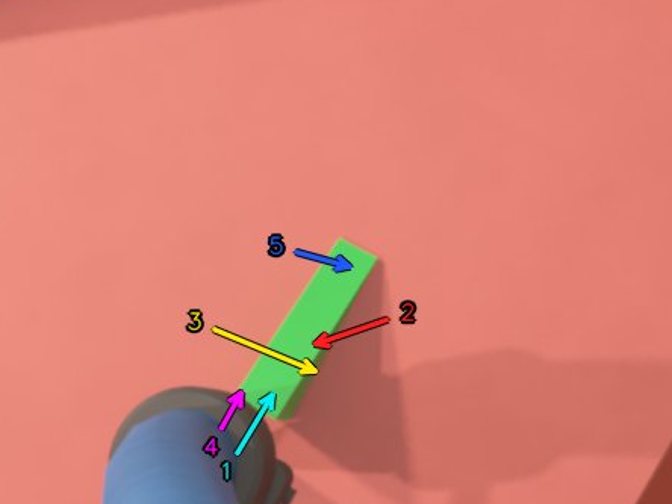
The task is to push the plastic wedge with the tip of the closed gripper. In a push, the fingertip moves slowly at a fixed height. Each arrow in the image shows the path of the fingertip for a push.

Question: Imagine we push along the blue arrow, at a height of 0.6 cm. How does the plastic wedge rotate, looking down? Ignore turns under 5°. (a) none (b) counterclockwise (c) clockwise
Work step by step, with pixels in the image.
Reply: The push goes from (296, 252) to (349, 266).
In the image, it goes mostly right.
The center of mass is at (297, 349).
The push's line passes above the center of mass.
Pushing right, above the center of mass, turns it clockwise.
Answer: c
